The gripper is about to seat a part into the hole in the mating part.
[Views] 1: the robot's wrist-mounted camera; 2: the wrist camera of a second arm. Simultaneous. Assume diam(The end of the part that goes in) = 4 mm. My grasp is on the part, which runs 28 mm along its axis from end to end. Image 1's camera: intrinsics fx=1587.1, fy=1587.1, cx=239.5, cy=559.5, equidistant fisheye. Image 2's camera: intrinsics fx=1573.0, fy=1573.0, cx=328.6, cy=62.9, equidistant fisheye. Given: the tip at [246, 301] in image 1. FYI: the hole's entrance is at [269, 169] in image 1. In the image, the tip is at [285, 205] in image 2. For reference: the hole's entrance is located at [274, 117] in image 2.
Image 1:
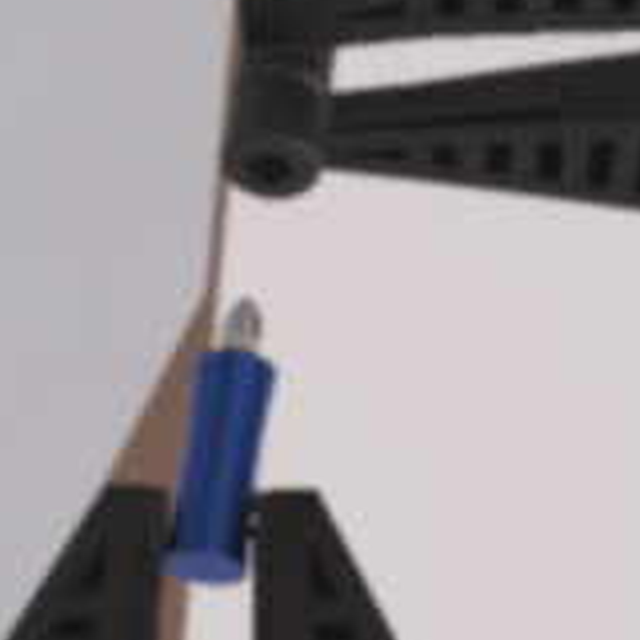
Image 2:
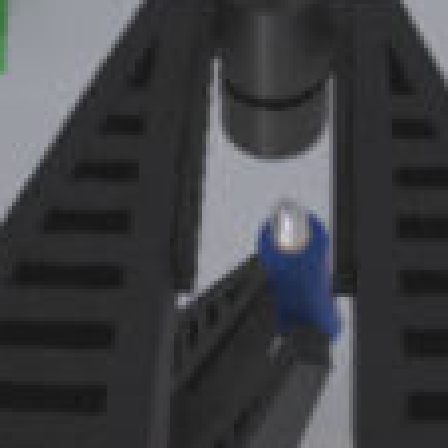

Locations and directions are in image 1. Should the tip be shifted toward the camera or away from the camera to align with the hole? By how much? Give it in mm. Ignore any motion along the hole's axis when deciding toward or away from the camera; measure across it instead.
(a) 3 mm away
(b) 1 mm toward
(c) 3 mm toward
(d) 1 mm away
b
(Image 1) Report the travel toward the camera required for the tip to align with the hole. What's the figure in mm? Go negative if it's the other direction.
1
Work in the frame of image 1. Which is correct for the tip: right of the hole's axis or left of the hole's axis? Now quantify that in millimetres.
0 mm
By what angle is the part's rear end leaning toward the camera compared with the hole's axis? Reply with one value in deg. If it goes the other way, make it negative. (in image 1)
-6
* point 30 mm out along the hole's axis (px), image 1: [231, 413]
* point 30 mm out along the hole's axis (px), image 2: [275, 271]
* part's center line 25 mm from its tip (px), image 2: [307, 313]
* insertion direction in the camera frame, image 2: [0.02, -0.61, -0.80]
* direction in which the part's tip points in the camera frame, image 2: [-0.08, -0.59, -0.80]
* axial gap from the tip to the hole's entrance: 16 mm
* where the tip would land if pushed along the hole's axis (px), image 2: [285, 114]
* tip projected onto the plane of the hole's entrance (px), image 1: [266, 175]
